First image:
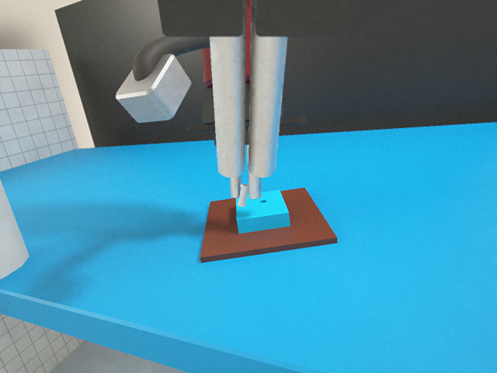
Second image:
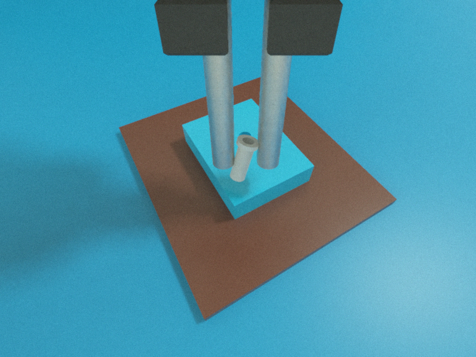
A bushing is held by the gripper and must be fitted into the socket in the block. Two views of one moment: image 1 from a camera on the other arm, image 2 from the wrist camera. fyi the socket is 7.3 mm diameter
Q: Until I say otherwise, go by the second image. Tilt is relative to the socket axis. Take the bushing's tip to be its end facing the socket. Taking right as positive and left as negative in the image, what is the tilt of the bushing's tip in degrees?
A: -14°

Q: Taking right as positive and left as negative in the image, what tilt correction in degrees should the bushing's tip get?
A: 14°

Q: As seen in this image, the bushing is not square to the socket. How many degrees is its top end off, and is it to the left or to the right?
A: 14 degrees, to the right

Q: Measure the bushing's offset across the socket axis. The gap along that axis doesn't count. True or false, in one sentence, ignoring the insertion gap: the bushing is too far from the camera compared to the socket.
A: False, it is not too far from the camera.

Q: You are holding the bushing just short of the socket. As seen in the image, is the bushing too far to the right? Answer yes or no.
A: No

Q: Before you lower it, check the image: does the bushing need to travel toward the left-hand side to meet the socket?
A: No

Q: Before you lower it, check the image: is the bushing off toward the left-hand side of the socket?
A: Yes

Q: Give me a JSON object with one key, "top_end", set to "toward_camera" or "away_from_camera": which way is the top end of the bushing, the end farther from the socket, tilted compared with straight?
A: {"top_end": "away_from_camera"}

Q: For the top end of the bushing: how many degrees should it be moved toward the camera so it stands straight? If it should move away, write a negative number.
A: +16°
